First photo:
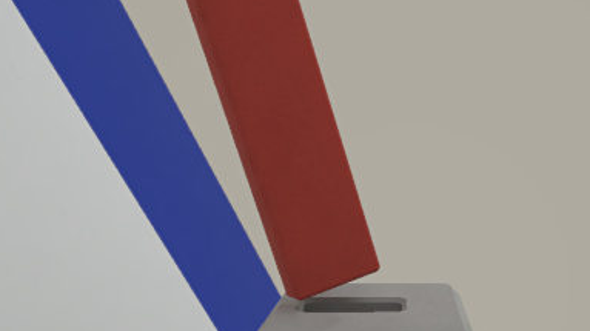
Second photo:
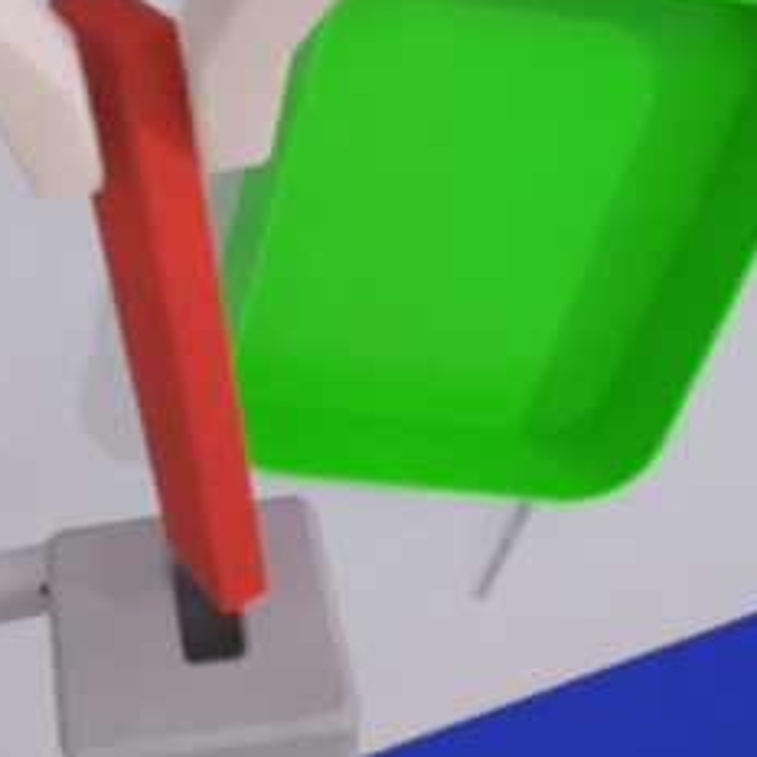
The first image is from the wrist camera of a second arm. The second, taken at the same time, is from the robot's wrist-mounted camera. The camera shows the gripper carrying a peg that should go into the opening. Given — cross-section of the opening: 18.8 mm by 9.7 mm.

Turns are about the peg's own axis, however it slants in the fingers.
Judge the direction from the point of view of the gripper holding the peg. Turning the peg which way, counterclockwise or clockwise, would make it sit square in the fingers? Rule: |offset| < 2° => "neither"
clockwise
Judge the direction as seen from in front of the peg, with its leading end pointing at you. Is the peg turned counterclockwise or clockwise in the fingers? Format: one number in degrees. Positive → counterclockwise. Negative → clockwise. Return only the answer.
-25
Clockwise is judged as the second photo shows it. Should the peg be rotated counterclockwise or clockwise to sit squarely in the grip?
clockwise
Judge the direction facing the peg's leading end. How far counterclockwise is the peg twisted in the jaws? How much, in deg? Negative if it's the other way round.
-25
